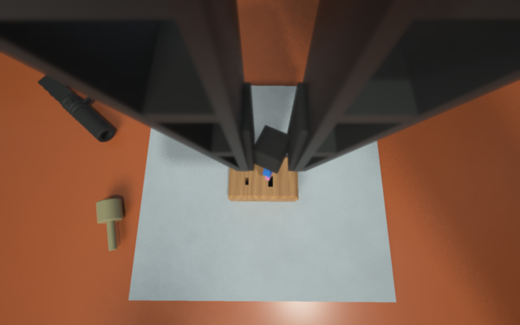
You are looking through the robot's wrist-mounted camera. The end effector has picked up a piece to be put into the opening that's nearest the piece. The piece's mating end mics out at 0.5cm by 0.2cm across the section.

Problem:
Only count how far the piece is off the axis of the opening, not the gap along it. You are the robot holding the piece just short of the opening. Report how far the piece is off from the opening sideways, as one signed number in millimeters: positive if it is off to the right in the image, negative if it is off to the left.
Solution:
-1 mm
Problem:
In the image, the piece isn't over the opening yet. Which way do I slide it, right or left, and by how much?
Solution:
Right, 1 mm
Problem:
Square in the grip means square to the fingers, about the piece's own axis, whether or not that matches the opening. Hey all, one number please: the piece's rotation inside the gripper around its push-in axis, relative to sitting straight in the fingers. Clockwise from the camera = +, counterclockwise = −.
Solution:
25°
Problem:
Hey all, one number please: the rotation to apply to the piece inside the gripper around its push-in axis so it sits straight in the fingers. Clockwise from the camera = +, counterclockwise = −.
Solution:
-25°
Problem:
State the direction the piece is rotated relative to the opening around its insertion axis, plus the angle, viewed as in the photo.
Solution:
clockwise, 25°
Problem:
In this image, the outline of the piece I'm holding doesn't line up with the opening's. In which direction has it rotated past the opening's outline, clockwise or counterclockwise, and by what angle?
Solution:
Clockwise, 25°.
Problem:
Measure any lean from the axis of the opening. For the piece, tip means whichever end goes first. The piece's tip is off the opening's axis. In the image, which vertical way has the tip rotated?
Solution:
Down
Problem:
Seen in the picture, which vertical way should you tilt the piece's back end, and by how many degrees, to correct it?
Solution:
Down, 5°
